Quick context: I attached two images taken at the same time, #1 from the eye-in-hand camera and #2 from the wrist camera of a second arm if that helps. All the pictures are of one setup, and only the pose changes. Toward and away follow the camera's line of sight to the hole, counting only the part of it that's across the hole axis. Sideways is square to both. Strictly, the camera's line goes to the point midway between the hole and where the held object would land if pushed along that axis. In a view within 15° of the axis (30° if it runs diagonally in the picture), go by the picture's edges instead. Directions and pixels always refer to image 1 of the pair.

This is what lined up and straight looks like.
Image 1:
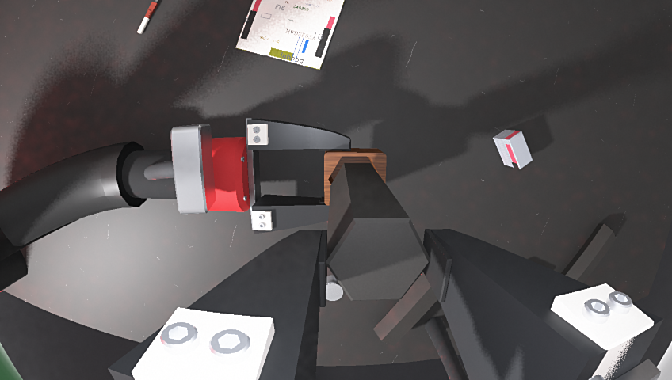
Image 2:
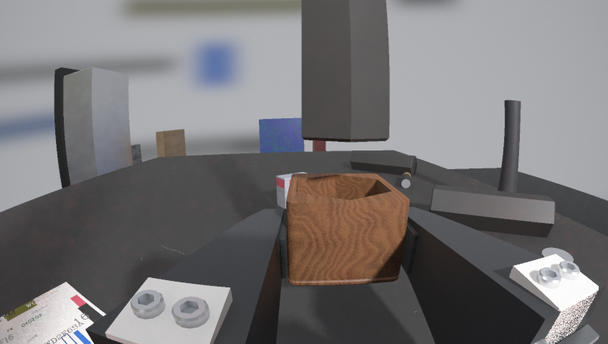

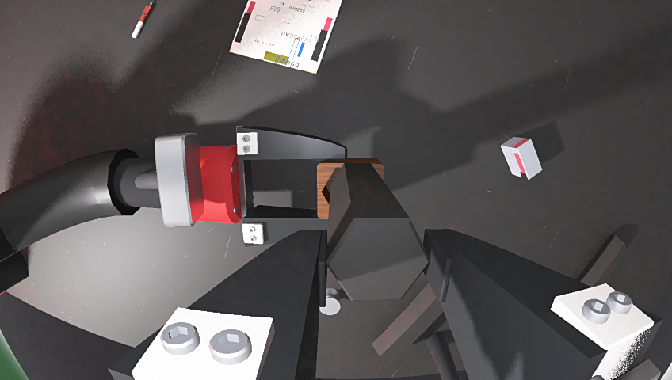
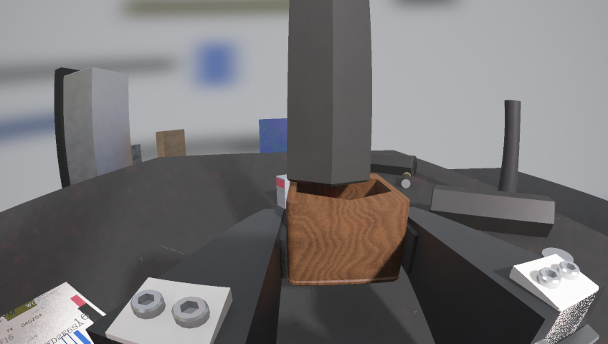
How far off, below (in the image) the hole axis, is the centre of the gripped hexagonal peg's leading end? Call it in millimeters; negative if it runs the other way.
-6
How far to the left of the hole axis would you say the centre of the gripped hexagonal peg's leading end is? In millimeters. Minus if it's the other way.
-5
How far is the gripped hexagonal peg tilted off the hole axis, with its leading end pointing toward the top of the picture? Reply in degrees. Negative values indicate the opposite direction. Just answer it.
1
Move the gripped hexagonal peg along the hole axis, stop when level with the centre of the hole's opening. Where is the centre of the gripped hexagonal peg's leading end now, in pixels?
[356, 184]

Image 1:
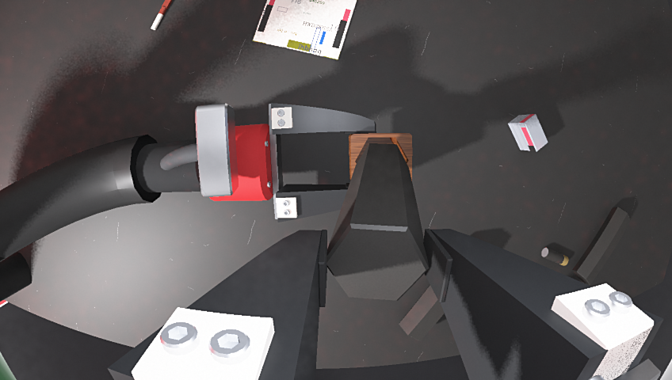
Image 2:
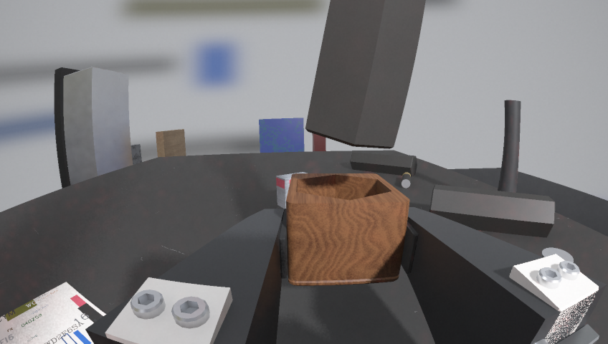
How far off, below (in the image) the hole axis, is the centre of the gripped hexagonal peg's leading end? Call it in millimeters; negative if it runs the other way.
1
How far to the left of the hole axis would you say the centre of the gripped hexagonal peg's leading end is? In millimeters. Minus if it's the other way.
3
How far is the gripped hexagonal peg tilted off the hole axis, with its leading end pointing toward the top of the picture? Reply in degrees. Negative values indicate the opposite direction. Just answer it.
11
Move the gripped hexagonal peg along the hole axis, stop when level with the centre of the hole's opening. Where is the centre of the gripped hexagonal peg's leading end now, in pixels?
[378, 162]

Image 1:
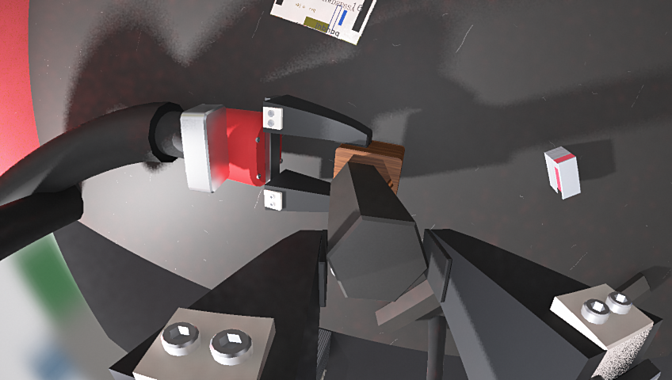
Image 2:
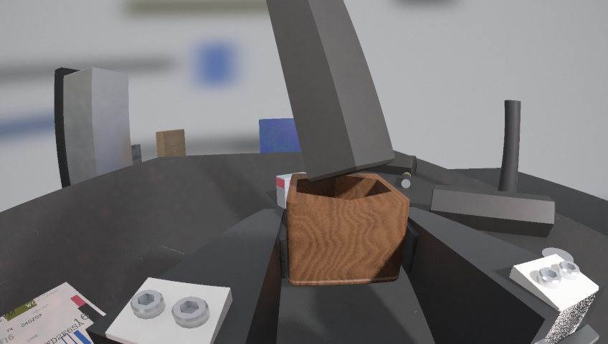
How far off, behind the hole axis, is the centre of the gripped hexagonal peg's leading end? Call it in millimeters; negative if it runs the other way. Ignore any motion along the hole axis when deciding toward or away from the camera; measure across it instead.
4
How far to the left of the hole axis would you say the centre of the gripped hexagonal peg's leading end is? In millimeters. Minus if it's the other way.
4
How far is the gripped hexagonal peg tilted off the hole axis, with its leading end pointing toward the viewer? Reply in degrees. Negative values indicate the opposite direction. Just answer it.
-17
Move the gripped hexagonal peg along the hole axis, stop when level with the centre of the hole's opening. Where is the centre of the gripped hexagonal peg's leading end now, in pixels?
[358, 181]

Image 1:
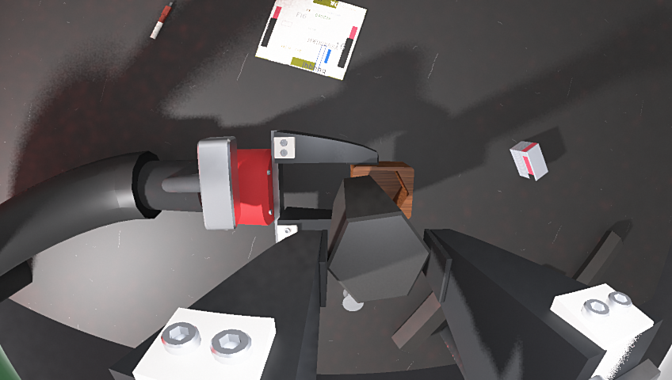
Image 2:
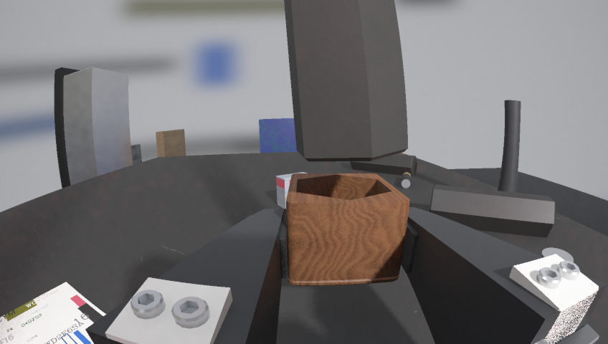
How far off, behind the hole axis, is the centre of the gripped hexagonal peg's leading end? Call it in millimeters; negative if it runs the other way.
-10
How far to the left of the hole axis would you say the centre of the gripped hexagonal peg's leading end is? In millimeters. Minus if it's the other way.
19
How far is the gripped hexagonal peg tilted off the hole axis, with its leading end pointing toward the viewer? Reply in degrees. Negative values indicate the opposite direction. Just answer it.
-5
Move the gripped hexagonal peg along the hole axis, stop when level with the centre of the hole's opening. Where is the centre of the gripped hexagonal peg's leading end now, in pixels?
[357, 193]
